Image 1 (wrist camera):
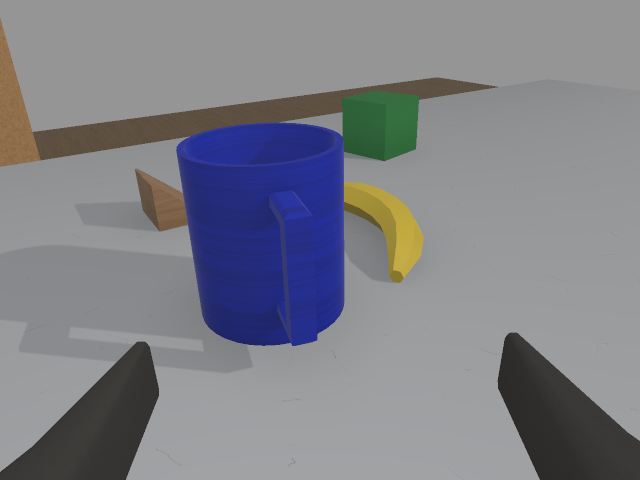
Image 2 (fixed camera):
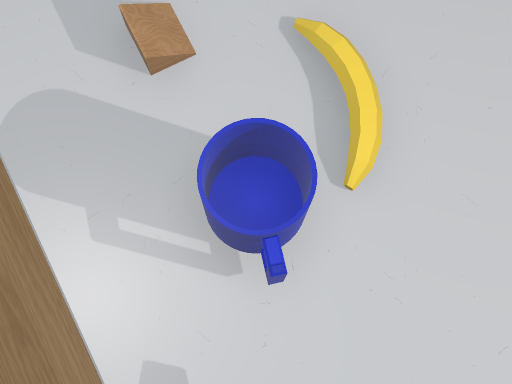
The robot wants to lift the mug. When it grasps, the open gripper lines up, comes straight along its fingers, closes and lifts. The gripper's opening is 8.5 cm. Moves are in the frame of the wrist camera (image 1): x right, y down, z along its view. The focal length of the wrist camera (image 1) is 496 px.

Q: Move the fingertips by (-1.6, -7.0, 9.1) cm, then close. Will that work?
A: No.

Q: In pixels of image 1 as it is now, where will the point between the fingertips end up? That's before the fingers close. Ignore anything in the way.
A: (286, 148)

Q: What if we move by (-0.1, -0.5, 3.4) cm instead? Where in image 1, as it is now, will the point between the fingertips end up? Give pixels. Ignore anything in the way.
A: (322, 321)

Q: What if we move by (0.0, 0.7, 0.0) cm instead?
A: (327, 392)

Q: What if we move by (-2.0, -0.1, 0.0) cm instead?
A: (247, 359)

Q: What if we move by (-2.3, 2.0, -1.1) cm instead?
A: (226, 468)
